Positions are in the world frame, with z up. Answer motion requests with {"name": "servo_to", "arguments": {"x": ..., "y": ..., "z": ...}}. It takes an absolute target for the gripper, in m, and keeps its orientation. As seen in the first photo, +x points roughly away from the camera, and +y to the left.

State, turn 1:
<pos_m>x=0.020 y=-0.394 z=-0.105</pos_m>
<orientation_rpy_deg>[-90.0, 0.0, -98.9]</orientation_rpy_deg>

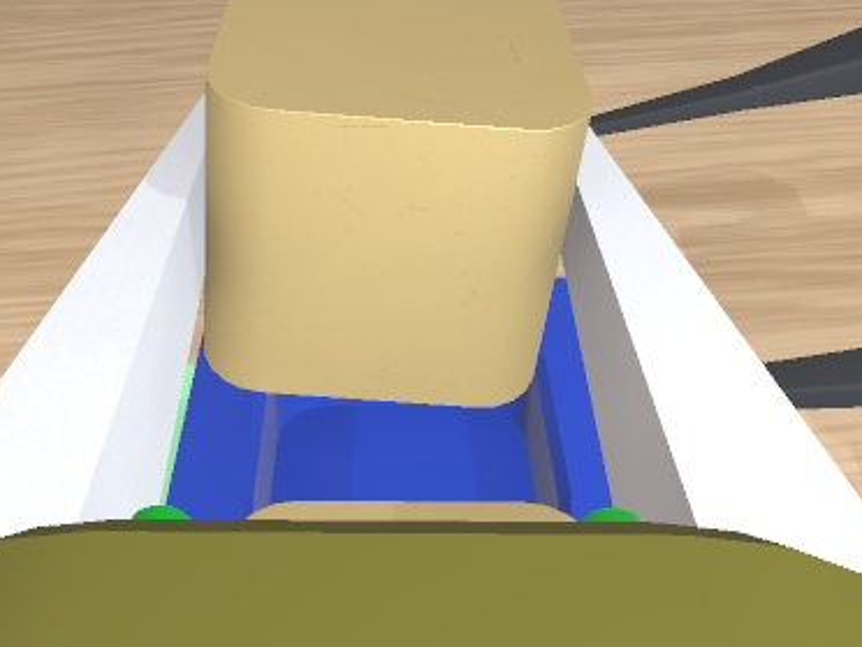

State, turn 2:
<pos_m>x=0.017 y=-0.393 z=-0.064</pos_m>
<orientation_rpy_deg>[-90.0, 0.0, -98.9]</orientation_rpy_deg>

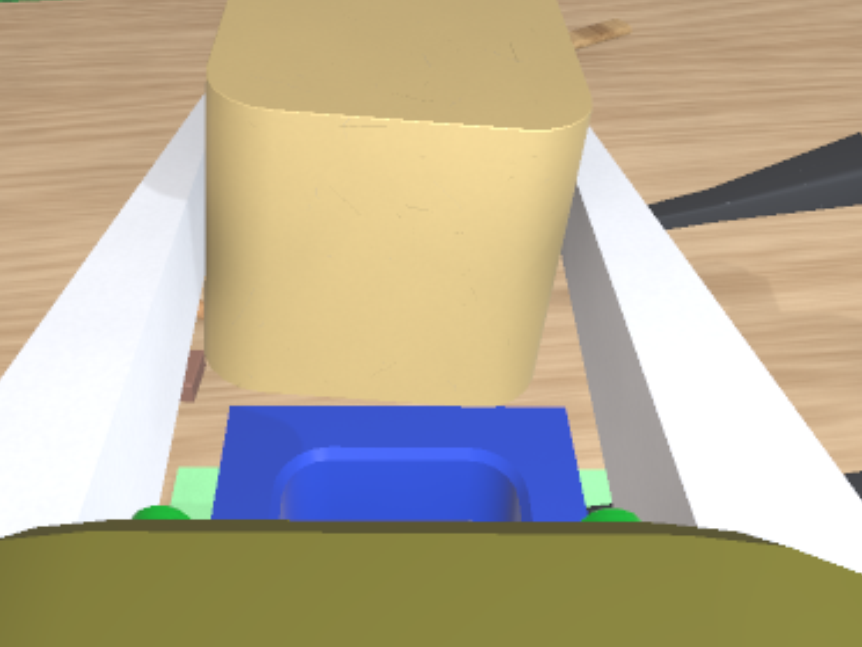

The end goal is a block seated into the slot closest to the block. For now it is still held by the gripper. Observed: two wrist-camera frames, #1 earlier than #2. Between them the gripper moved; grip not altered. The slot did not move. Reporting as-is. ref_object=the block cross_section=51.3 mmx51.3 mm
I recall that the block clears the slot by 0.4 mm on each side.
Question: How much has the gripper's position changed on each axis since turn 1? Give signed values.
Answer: x=-0.003 y=0.001 z=0.041

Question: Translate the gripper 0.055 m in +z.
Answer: {"name": "servo_to", "arguments": {"x": 0.017, "y": -0.393, "z": -0.009}}
